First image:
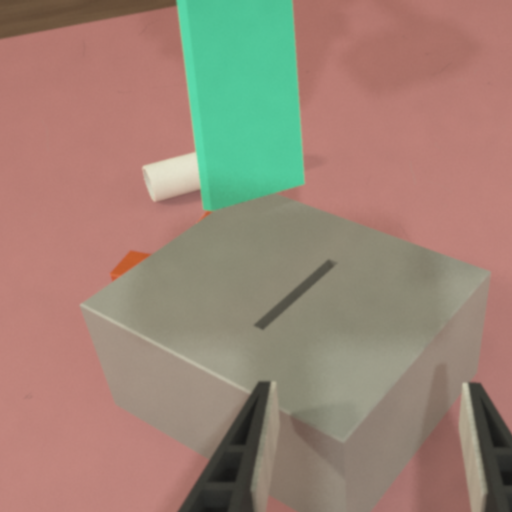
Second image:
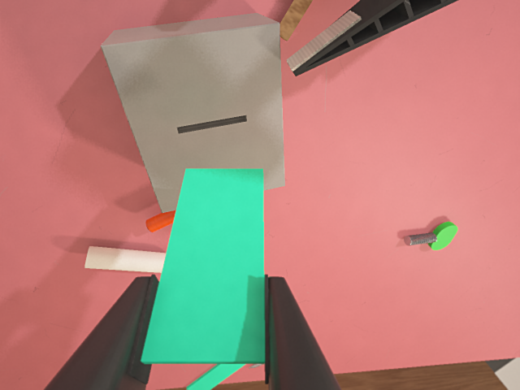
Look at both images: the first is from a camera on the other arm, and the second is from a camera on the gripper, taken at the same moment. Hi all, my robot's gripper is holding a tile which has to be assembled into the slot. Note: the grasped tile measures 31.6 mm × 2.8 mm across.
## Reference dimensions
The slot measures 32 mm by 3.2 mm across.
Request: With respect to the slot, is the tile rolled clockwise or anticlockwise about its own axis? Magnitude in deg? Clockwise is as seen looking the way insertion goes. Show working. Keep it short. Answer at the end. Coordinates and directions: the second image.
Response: Across its tip, its midline runs from [186, 170] to [263, 170]
Matched to the slot, that would run from [186, 172] to [263, 169]
So it's rolled about 3° clockwise
So: 3° clockwise
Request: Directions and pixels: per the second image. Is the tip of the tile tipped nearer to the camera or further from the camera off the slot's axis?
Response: Nearer
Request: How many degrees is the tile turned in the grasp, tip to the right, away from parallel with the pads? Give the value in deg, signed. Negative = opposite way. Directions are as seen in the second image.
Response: 0
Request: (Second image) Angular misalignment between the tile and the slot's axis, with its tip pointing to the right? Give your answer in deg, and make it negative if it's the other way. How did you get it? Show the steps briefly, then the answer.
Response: Tip at [224, 170]
50 mm back along its center line: [211, 289]
If it were straight, that would be at [253, 264]
The difference has a component of 49.4 px to the left
At about 3.5 px/mm, that's 49.4 / 3.5 = 14.1 mm
Its back end leans asin(14.1 / 50) = 16° that way, so its tip points to the right
So: 16
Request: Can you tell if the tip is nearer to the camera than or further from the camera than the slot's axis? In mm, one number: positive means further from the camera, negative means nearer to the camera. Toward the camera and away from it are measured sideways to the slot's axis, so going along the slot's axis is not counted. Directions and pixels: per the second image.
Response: 9.7
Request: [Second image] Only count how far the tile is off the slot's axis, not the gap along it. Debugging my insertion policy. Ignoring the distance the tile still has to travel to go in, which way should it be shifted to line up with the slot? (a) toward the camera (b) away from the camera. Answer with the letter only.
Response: a
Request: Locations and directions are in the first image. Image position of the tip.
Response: [257, 196]
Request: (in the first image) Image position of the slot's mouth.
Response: [297, 292]
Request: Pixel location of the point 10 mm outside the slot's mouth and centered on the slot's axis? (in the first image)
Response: [294, 261]
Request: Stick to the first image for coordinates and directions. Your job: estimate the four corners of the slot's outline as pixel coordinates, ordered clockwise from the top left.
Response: [252, 325], [328, 258], [338, 262], [262, 330]
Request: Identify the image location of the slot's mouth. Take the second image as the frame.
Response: [212, 124]
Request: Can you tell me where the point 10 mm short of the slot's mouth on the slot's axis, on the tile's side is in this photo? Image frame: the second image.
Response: [215, 133]
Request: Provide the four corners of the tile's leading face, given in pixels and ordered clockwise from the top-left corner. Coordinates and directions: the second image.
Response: [185, 168], [263, 168], [263, 173], [187, 173]
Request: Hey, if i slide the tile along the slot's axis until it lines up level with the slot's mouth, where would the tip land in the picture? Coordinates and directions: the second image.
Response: [216, 143]
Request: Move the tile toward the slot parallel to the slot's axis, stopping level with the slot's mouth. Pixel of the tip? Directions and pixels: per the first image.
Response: [267, 280]
